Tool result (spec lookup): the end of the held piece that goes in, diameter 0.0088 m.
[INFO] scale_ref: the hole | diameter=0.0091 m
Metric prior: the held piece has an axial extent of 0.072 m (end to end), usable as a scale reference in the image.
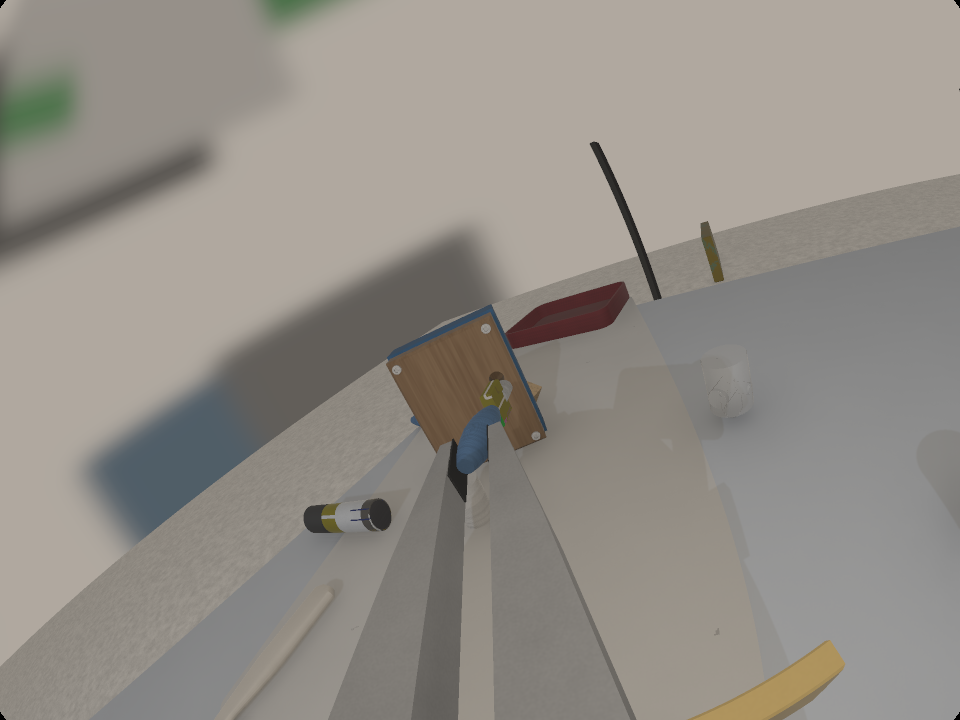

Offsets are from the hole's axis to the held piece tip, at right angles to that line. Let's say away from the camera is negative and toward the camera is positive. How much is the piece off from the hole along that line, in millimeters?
+1.1 mm
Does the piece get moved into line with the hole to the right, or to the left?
left
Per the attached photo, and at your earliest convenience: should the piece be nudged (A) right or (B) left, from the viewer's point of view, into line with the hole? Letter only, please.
B
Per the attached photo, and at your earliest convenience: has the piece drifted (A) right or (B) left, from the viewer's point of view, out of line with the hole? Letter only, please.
A
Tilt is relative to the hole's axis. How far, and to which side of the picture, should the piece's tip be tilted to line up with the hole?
15° to the left
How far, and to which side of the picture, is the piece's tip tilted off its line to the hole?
15° to the right
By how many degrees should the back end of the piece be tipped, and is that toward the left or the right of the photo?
15°, toward the right.
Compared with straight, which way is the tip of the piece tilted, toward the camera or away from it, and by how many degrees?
Toward the camera, 3°
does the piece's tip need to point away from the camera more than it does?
yes
